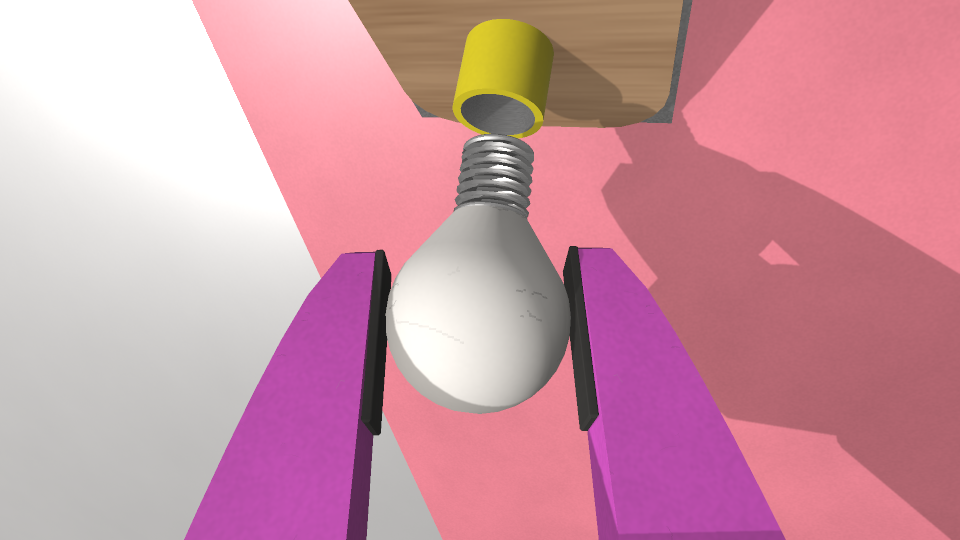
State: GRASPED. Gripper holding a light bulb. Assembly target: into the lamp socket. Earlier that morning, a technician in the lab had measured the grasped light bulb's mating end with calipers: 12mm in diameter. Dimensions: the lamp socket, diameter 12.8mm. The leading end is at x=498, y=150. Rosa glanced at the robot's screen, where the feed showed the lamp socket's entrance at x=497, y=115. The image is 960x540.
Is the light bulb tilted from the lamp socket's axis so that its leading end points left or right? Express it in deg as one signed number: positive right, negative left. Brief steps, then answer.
Leading end at x=498, y=150
30 mm back along its center line: x=476, y=333
If it were straight, that would be at x=466, y=331
The difference has a component of 10.3 px right
At about 6.73 px/mm, that's 10.3 / 6.73 = 1.5 mm
Its back end leans asin(1.5 / 30) = 3° that way, so its leading end points left
Final answer: -3
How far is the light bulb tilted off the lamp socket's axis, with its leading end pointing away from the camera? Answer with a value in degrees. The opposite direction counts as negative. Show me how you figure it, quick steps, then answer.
If it were straight, the light bulb would be seen about 63° from end-on
It's seen about 63° from end-on
Its back end leans 63 - 63 = 0°
Final answer: 0
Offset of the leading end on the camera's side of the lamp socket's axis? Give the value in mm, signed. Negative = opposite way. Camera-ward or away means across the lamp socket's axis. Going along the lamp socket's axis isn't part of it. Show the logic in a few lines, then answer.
Leading end at x=498, y=150, lamp socket at x=497, y=115
Gap along the axis ≈ 7.4 mm
Pushed straight in, it lands at x=506, y=110
Its miss has a component of 7.1 px towards the camera
Scale that way ≈ 3.17 px/mm
Offset = 7.1 / 3.17 = 2.2 mm
Final answer: 2.2
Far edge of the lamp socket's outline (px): x=494, y=134
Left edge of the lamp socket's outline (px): x=460, y=108
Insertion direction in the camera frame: [0.17, -0.95, 0.25]
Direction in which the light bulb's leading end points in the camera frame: [0.12, -0.96, 0.24]
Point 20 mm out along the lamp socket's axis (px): x=477, y=225
